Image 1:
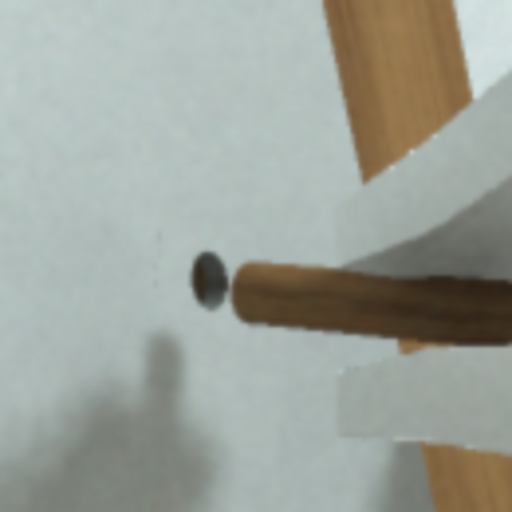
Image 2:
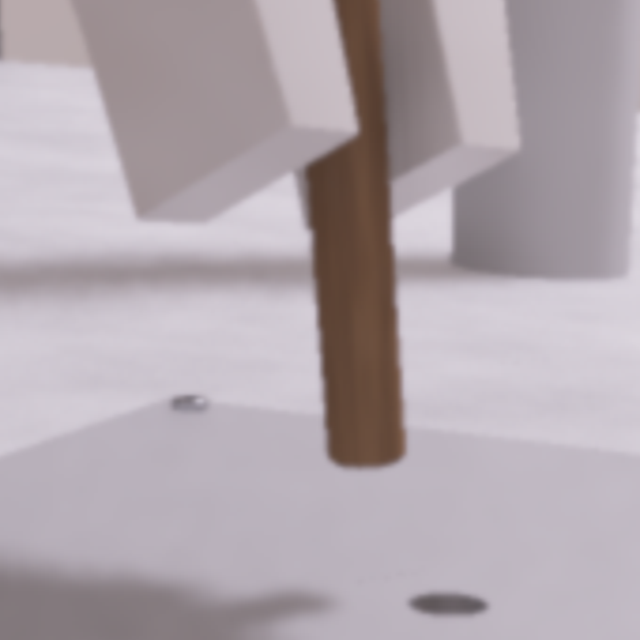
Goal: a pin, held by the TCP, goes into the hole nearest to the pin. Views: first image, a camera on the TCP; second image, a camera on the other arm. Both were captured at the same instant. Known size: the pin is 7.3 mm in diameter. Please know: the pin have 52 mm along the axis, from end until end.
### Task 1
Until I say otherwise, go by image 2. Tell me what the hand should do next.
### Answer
Swing the pin's rear end 5 degrees to the right and 4 degrees further from the camera, pivoting on its leading end. Move the pin 8 mm to the right and 4 mm nearer to the camera. Then slide it straight in.
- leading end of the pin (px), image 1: [246, 292]
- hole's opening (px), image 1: [209, 280]
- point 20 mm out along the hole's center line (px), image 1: [339, 273]
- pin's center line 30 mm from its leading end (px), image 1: [465, 312]
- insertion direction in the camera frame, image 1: [-0.85, -0.07, 0.52]
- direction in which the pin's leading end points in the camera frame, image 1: [-0.84, -0.18, 0.52]
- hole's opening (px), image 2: [448, 604]
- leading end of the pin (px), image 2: [367, 460]
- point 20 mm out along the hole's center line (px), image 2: [456, 390]
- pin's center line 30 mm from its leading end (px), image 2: [344, 128]
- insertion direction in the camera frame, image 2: [-0.08, 0.96, 0.28]
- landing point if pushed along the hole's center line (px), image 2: [363, 588]
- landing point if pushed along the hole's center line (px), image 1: [166, 296]
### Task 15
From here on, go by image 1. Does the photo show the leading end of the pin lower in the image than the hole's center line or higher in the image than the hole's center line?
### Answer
lower
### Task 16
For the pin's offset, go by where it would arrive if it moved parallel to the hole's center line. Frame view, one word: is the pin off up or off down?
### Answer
down
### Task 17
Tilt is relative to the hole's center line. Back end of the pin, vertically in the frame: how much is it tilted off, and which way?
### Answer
6°, down
